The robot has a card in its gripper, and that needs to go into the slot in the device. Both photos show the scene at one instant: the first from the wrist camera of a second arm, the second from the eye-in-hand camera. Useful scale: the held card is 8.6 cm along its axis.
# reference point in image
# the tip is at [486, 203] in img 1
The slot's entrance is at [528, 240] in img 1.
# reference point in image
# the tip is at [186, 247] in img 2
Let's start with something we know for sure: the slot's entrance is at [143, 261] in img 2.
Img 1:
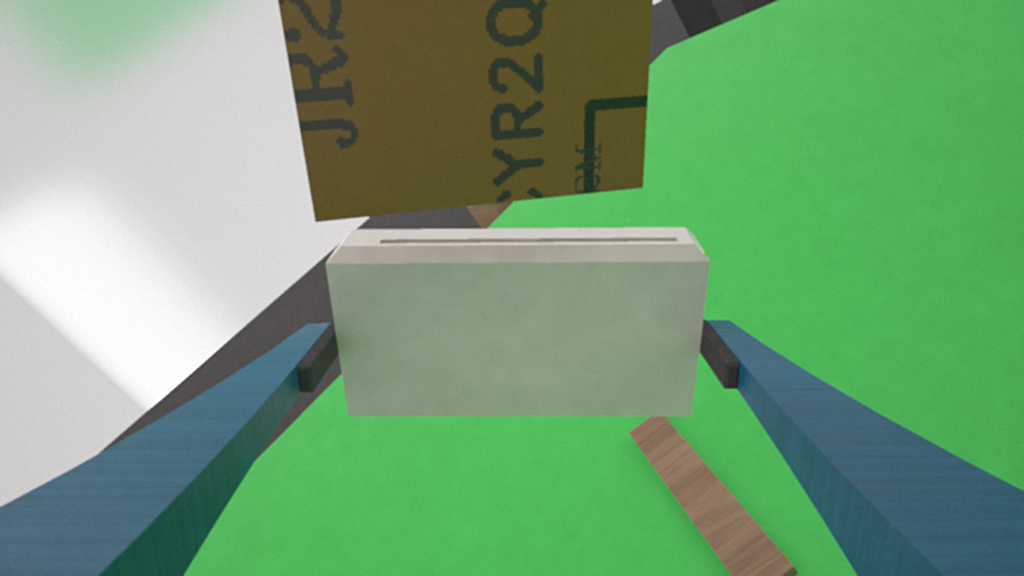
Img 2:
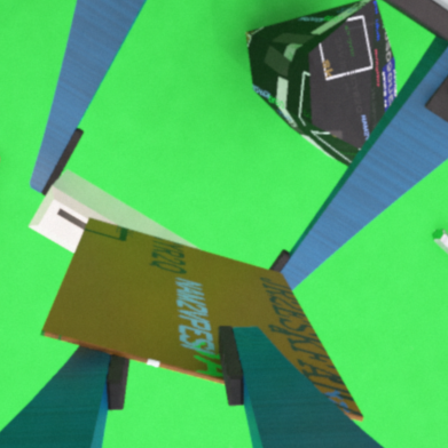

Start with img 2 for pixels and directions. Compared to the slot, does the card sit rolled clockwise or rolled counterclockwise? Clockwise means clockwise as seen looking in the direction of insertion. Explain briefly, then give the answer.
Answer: Across its tip, its midline runs from [93, 220] to [276, 273]
Matched to the slot, that would run from [103, 197] to [266, 294]
So it's rolled about 15° counterclockwise
Answer: counterclockwise
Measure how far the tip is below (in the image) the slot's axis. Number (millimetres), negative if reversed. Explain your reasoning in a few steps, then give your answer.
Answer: Tip at [186, 247], slot at [143, 261]
Gap along the axis ≈ 11.1 mm
Pushed straight in, it lands at [185, 237]
Its miss has a component of 23.2 px up in the image
Scale that way ≈ 3.43 px/mm
Offset = 23.2 / 3.43 = 6.8 mm
Answer: -6.8
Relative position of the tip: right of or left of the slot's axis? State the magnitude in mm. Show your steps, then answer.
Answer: Tip at [186, 247], slot at [143, 261]
Gap along the axis ≈ 11.1 mm
Pushed straight in, it lands at [185, 237]
Its miss has a component of 42.6 px right
Scale that way ≈ 3.54 px/mm
Offset = 42.6 / 3.54 = 12.0 mm
Answer: right, 12.0 mm
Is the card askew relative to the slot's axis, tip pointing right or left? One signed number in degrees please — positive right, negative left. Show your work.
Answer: Tip at [186, 247]
50 mm back along its center line: [195, 306]
If it were straight, that would be at [192, 304]
The difference has a component of 3.4 px right
At about 4.89 px/mm, that's 3.4 / 4.89 = 0.7 mm
Its rear end leans asin(0.7 / 50) = 1° that way, so its tip points left
Answer: -1
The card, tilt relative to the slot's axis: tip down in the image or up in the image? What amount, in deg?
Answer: 0°
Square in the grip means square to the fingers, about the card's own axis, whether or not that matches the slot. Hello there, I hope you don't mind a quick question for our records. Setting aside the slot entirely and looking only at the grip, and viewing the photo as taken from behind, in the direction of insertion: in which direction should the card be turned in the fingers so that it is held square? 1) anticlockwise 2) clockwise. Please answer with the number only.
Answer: 1
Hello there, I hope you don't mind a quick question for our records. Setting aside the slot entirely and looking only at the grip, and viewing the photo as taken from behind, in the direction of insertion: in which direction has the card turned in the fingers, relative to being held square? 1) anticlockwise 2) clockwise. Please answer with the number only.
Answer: 2
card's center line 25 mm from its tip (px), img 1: [478, 40]
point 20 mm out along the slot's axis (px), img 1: [527, 132]
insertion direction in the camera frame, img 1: [0.02, 0.90, 0.43]
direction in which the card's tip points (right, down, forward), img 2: [-0.04, -0.28, 0.96]
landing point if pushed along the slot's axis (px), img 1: [488, 266]
